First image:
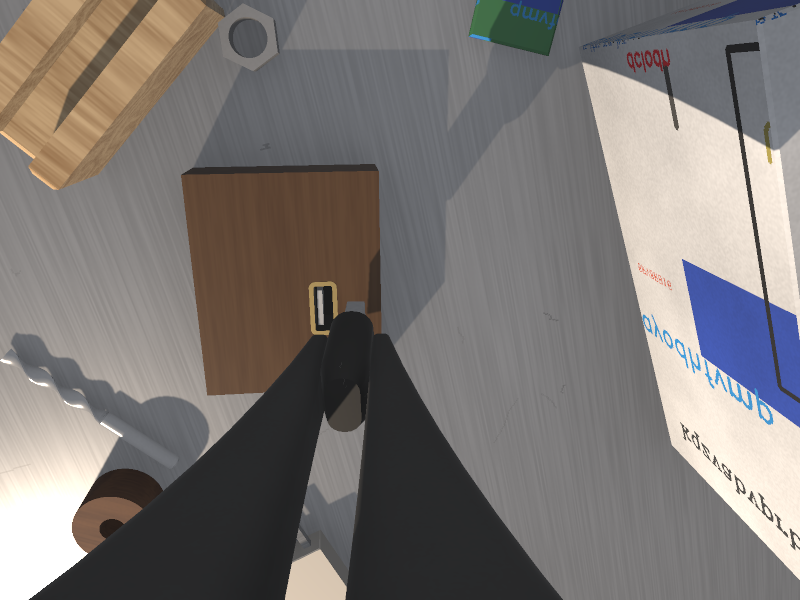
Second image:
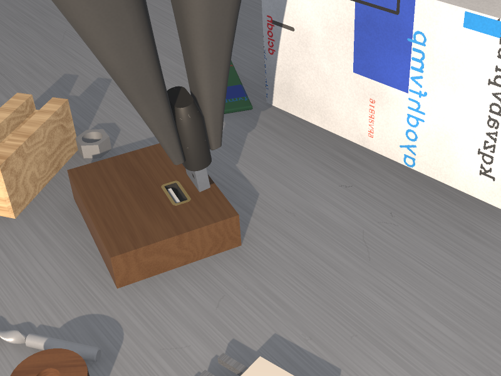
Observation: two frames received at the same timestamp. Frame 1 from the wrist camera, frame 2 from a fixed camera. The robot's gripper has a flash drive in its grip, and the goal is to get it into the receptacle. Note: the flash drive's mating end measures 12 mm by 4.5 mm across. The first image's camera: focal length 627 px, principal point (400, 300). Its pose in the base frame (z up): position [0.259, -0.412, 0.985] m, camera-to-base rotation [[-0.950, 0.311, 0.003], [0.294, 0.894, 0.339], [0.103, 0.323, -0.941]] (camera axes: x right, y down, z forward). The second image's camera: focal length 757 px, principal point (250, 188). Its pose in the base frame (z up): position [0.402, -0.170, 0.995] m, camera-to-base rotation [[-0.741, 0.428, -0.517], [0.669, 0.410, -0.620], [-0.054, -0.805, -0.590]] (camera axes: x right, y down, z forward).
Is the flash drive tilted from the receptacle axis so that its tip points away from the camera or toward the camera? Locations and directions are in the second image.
Away
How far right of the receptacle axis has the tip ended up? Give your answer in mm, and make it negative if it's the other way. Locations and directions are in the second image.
+9
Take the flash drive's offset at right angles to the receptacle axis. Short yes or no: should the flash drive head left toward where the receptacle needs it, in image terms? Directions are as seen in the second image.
Yes
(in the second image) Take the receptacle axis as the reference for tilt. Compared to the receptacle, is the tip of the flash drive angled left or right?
Right.
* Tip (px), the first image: (356, 322)
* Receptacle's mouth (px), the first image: (323, 308)
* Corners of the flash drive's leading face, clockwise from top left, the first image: (346, 301), (364, 300), (366, 343), (349, 343)
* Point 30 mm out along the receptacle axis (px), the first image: (322, 355)
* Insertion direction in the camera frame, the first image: [-0.10, -0.32, 0.94]
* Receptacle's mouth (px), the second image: (175, 192)
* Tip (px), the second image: (198, 180)
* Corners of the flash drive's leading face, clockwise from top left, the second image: (186, 173), (197, 169), (210, 187), (199, 192)
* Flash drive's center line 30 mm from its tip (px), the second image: (183, 116)
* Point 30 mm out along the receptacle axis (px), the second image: (166, 123)
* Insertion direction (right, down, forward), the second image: [0.05, 0.81, 0.59]
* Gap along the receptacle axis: 4 mm
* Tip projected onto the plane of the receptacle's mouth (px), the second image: (199, 189)
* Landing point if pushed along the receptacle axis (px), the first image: (356, 316)
